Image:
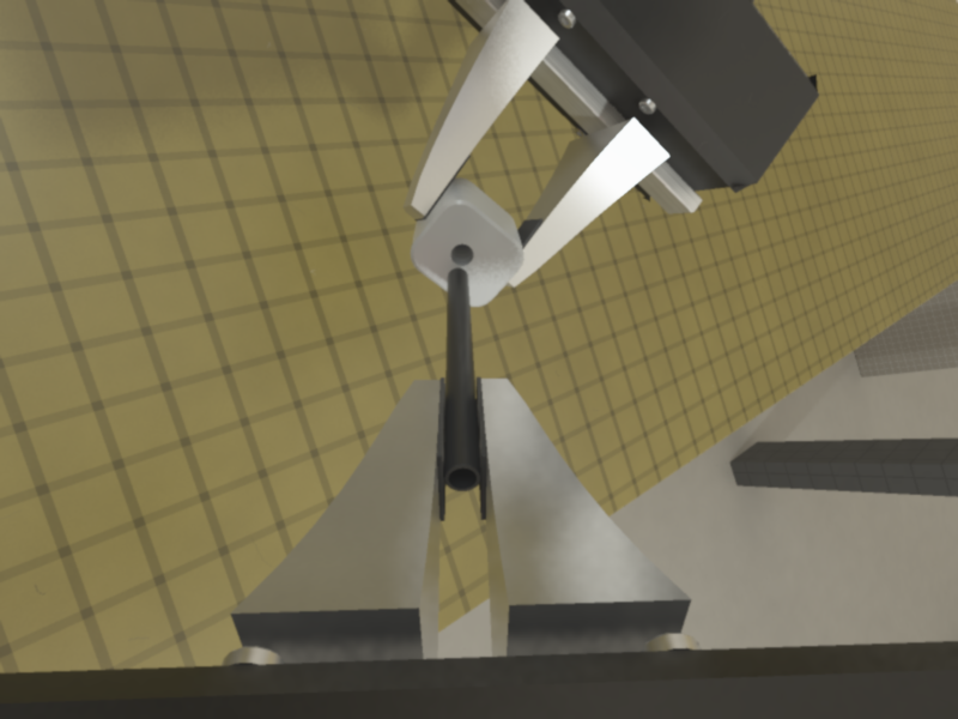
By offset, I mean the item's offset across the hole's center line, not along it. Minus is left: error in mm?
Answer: -1.4 mm

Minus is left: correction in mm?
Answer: 1.4 mm

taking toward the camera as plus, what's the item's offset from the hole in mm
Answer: -7.0 mm
